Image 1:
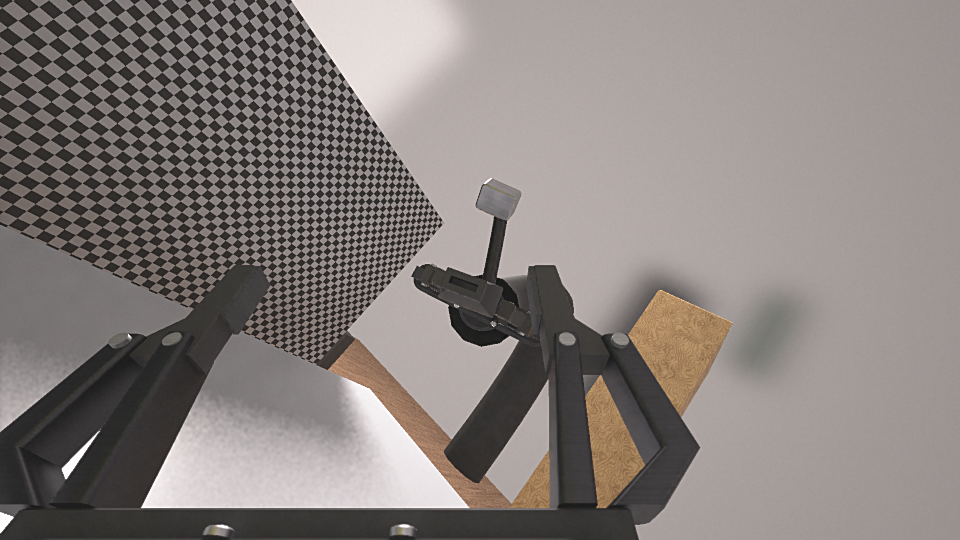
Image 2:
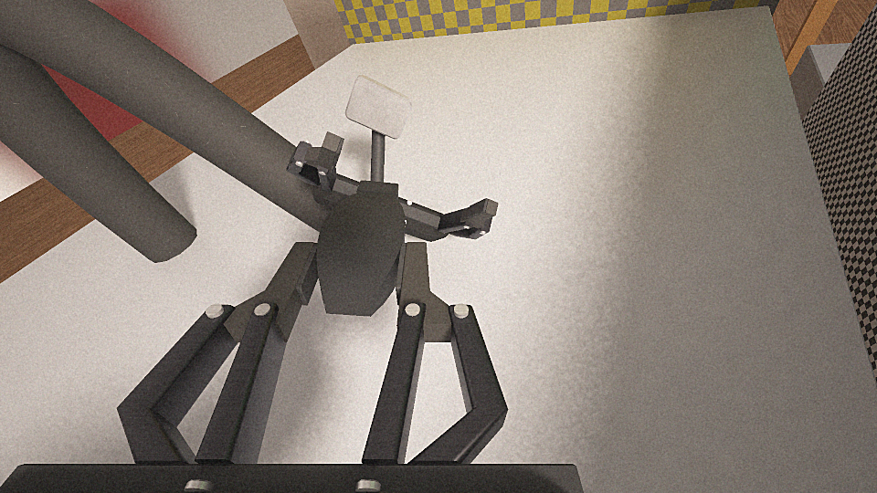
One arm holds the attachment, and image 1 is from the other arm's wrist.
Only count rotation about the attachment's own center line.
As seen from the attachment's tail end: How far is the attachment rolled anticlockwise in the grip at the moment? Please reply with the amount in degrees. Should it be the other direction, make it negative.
-6
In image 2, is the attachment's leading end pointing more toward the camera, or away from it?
away
